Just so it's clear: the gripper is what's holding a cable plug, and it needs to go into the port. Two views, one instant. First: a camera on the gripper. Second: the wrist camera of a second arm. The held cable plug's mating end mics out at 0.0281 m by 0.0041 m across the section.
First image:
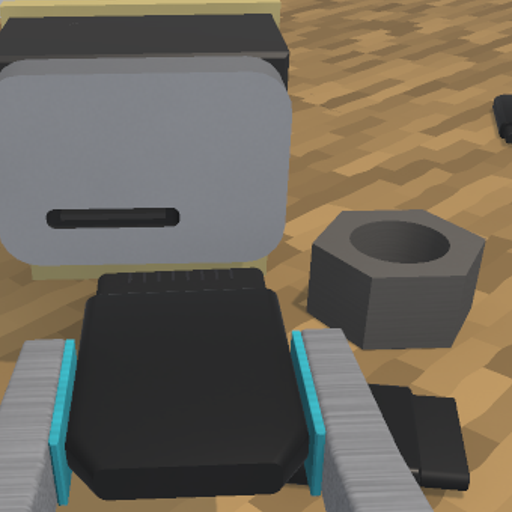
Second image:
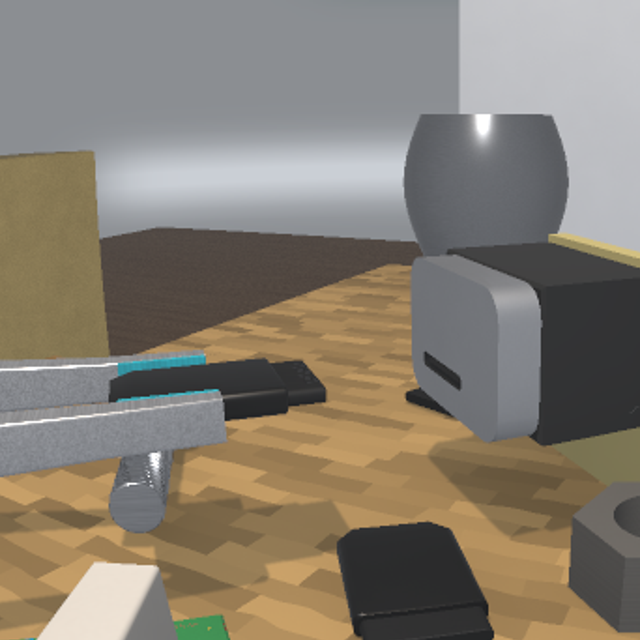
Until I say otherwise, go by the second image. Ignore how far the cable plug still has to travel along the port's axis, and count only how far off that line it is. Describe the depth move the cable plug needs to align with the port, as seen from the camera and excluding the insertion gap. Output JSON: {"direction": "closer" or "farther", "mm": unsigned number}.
{"direction": "farther", "mm": 14.9}

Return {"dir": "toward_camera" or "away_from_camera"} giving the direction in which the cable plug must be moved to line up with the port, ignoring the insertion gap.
{"dir": "away_from_camera"}

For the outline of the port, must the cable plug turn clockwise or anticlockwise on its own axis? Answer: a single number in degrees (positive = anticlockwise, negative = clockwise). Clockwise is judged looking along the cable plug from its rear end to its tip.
-1

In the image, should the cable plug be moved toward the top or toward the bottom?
Bottom

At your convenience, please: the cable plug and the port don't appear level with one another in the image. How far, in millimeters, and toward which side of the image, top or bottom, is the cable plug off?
Toward the top, 1.6 mm
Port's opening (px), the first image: (113, 218)
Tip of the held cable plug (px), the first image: (180, 280)
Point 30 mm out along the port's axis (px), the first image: (105, 285)
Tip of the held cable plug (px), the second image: (313, 379)
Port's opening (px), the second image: (441, 370)
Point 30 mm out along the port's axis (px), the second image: (339, 382)
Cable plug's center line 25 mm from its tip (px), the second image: (215, 390)
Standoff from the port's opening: 4.02 cm
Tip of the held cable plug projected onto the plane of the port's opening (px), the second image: (460, 362)
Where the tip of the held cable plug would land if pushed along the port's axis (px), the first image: (176, 189)
